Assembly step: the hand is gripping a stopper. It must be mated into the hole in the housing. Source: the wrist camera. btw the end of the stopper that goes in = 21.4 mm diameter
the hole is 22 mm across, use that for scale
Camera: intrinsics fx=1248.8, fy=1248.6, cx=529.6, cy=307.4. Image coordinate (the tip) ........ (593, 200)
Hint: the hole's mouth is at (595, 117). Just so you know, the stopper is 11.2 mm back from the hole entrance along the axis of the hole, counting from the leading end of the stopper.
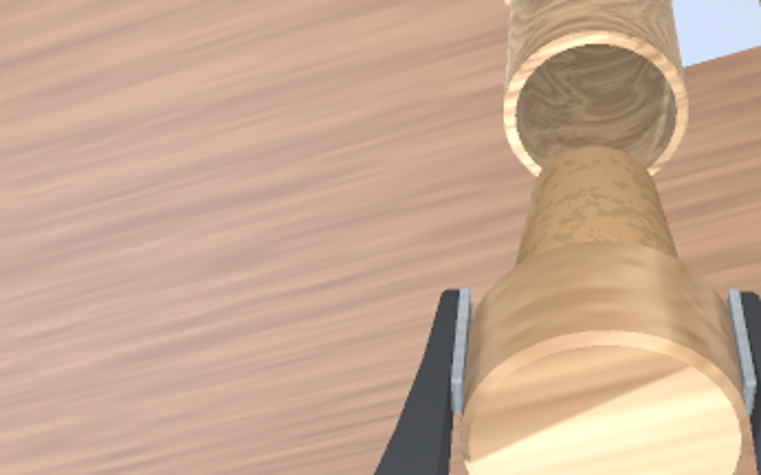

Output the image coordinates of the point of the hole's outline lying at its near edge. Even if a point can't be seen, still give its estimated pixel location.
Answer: (592, 43)
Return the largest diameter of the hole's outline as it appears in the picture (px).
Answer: 161
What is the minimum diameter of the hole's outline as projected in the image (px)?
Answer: 141
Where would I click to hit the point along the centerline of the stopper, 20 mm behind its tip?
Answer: (597, 293)
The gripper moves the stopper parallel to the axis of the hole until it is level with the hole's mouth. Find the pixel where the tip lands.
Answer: (592, 155)
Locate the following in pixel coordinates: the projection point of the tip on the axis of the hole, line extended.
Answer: (598, 161)
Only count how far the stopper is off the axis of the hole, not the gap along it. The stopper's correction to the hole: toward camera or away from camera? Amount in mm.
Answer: Toward camera, 6 mm.
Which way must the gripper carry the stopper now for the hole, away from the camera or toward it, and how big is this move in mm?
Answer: Toward the camera, 6 mm.
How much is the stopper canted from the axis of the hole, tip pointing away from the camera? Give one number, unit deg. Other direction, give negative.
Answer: 0.0
